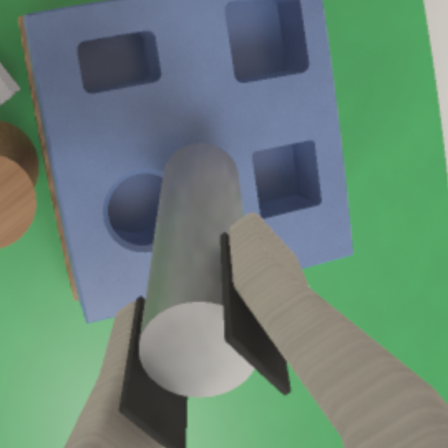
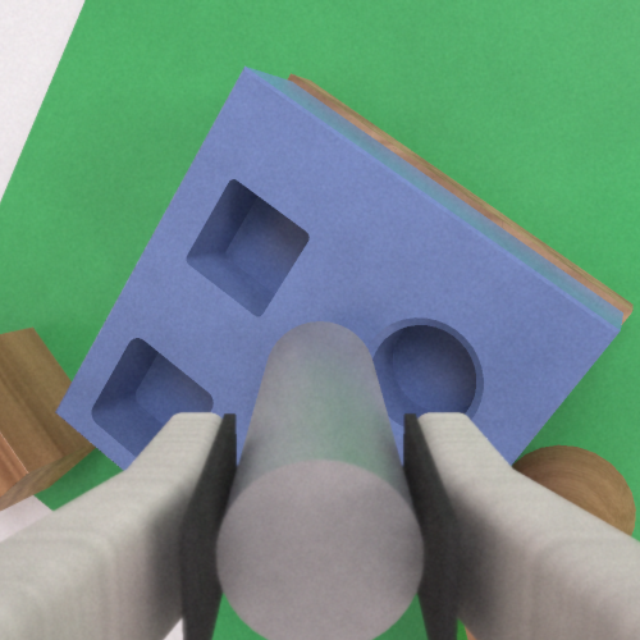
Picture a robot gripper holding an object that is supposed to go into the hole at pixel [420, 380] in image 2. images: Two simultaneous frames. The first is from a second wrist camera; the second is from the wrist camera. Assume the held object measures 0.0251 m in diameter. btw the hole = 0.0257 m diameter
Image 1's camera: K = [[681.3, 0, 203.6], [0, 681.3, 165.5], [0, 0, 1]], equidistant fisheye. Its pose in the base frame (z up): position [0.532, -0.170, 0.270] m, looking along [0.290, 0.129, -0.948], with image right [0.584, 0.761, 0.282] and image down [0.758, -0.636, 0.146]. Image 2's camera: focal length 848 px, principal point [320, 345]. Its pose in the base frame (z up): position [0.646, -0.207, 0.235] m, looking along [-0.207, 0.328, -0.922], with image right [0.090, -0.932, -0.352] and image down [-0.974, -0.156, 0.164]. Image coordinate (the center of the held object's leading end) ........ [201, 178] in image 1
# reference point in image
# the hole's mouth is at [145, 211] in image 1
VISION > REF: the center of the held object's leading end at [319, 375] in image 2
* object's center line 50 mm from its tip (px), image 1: [200, 251]
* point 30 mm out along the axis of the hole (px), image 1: [165, 231]
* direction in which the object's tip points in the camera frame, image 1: [0.00, -0.37, 0.93]
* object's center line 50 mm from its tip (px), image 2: [319, 443]
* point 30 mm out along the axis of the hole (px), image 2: [383, 410]
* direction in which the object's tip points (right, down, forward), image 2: [0.00, -0.20, 0.98]
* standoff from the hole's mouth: 11.7 mm
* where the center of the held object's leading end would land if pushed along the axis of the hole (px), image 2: [337, 365]
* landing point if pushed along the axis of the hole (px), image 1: [191, 173]

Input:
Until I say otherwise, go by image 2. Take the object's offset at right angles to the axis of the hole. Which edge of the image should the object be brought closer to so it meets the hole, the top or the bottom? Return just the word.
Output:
bottom

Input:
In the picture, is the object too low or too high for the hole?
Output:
It's too high in the picture.

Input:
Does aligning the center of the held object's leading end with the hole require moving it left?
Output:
no

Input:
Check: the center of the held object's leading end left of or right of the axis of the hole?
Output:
left

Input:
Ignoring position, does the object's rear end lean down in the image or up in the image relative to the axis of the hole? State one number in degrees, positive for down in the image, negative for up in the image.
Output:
1.5

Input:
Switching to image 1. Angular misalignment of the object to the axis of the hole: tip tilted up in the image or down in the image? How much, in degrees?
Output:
up, 12.7°

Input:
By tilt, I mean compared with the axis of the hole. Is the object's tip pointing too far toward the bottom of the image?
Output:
No
